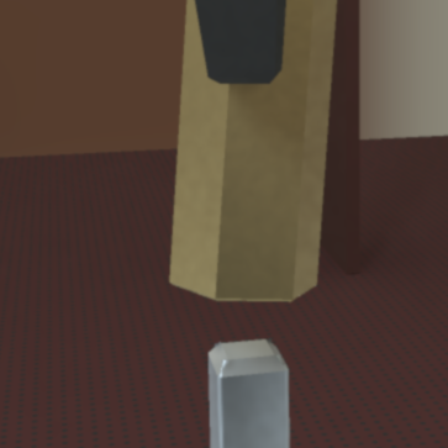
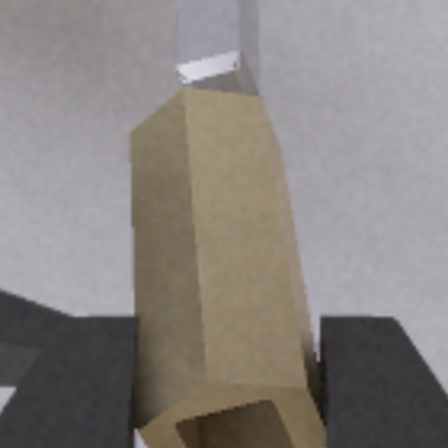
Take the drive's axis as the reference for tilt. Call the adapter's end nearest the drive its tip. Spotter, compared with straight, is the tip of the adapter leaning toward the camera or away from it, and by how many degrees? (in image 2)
Toward the camera, 4°

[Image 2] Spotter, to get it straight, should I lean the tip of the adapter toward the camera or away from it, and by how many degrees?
Away from the camera, 4°

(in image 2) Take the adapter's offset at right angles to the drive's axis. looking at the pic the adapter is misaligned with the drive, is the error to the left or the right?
to the left

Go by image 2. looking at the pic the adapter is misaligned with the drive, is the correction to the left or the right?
to the right

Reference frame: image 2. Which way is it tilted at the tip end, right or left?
left
